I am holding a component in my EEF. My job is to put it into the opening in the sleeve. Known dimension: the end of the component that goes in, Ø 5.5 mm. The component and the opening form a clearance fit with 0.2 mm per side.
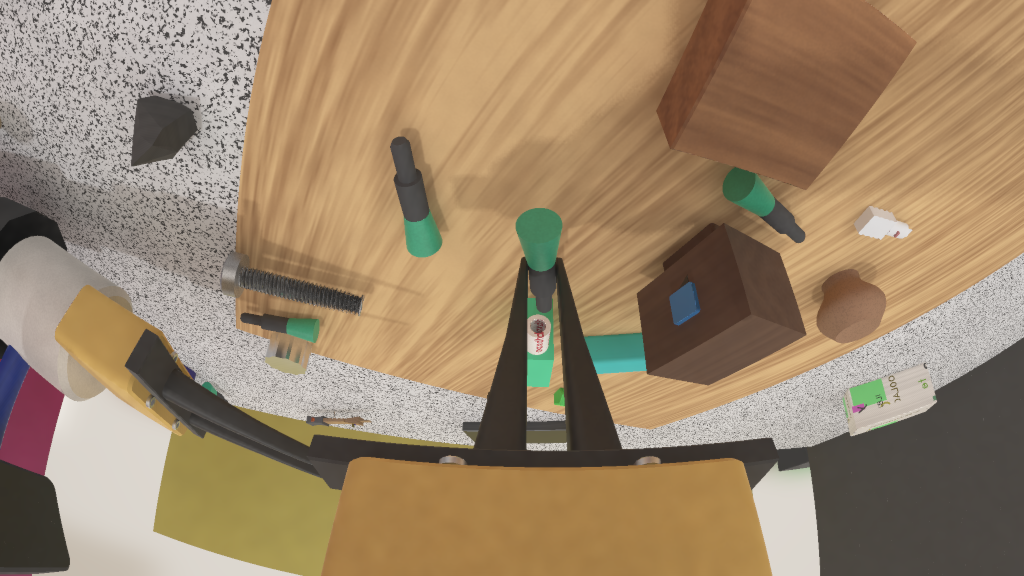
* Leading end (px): [544, 308]
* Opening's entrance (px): [538, 325]
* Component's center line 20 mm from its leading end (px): [542, 275]
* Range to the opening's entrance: 16.1 cm
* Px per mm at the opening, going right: 2.7
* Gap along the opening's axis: 11.8 mm
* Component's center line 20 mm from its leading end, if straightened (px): [547, 275]
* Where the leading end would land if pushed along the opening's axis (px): [542, 324]

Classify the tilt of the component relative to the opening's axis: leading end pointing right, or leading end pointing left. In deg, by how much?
4.7° right

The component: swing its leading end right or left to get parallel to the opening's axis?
Left

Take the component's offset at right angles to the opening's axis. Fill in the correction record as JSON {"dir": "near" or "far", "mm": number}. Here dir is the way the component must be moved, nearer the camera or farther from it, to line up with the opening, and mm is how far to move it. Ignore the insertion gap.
{"dir": "near", "mm": 0.9}

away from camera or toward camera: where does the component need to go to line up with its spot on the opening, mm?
toward camera, 0.9 mm
